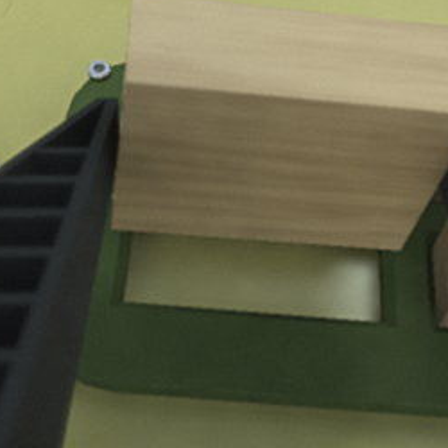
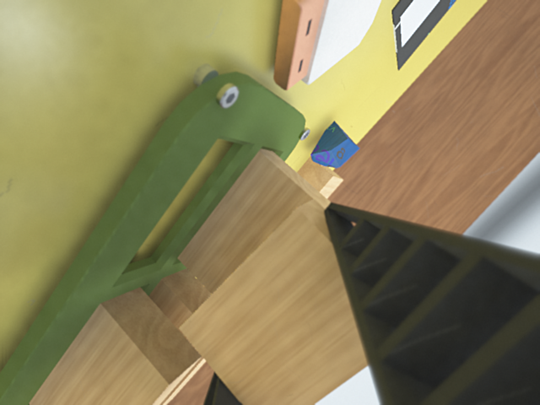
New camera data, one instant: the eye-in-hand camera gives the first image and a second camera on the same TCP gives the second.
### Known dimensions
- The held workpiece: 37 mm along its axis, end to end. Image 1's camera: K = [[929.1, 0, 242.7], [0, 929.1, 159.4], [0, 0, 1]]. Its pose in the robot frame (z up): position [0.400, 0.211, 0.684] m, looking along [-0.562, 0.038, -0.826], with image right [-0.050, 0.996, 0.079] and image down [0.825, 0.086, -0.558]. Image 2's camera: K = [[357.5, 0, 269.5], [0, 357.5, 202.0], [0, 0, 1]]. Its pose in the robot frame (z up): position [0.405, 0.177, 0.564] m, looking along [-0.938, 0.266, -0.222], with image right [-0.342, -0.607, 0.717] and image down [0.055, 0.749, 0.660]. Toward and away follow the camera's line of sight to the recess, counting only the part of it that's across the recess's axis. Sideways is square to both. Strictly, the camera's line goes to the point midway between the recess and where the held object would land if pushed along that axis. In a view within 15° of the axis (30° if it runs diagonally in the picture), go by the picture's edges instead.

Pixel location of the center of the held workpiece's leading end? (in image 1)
(257, 197)

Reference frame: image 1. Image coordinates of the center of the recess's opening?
(256, 265)

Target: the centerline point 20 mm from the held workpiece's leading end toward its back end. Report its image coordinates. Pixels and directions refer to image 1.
(279, 126)

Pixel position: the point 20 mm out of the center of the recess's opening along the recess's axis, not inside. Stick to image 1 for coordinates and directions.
(267, 211)

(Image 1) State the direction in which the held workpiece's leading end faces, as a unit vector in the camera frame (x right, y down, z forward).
[-0.16, 0.59, 0.79]

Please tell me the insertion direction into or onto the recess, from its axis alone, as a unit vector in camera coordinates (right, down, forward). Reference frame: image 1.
[-0.08, 0.56, 0.83]

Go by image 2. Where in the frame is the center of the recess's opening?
(185, 213)

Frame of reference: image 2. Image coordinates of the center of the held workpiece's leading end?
(246, 263)

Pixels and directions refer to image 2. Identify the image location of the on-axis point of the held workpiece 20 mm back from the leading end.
(296, 319)

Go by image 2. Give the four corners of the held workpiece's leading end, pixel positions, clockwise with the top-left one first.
(297, 207), (314, 198), (209, 303), (178, 328)

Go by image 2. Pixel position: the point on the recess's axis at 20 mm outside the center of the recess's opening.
(233, 262)

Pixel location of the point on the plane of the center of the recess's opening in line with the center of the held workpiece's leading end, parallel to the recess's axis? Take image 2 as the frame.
(190, 208)

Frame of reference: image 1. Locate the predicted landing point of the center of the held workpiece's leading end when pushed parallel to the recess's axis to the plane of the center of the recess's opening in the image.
(246, 259)

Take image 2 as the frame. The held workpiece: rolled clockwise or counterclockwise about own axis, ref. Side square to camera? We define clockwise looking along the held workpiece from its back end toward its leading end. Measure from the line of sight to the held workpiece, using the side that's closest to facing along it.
counterclockwise

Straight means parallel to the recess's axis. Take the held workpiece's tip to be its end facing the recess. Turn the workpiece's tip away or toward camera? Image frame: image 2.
away

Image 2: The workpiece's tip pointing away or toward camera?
toward

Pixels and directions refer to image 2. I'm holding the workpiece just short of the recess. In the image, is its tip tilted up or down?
Up

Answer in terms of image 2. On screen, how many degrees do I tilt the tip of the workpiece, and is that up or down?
3.0°, down

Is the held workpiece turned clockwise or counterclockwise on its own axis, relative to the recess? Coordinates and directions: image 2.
counterclockwise

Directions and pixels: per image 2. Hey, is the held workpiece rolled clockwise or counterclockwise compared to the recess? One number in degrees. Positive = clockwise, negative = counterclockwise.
-3.5

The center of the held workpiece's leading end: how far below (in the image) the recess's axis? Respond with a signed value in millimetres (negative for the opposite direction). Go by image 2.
-2.2

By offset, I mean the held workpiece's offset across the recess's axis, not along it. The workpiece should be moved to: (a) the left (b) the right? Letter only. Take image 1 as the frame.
b
